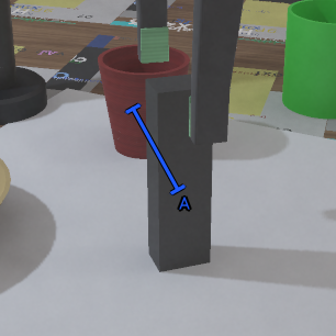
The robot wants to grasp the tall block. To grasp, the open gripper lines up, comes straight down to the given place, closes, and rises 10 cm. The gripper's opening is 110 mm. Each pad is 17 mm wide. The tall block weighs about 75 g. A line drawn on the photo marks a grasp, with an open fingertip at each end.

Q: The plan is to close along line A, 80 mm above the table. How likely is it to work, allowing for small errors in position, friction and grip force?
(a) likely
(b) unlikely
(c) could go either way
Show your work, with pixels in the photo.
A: Open fingertips: [133, 108] and [177, 189]
Way in: clear.
The fingers overlap it by 35 mm from their tips.
Width at the pads: 22 mm
Once gripped, the pads press on it head-on.
Weight: about 75 g
Center of mass: [179, 175], 14 mm horizontally from the middle of where it's gripped
The pads can hold that.
Answer: a
